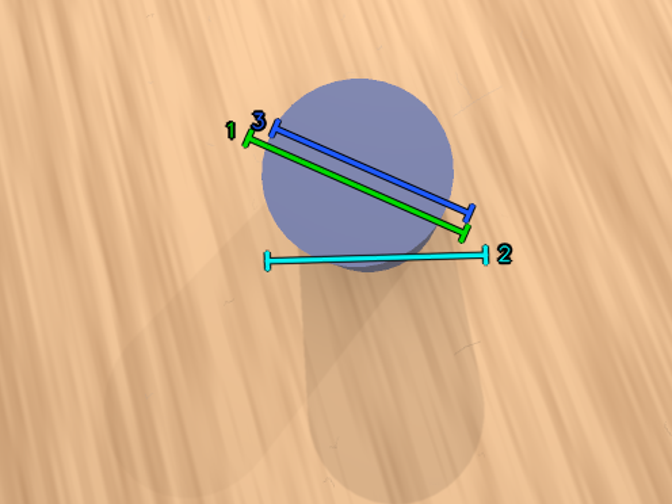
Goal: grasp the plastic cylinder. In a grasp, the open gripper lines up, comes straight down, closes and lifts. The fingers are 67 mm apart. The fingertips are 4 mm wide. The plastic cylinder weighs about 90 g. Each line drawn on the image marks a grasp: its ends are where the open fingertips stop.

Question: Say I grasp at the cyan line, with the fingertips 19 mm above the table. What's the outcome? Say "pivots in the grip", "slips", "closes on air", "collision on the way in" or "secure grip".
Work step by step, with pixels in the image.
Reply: Open fingertips: (267, 261) and (485, 255)
Way in: clear.
The fingers overlap it by 31 mm from their tips.
They meet a corner or a slope.
That's too steep for friction to hold.
Answer: slips
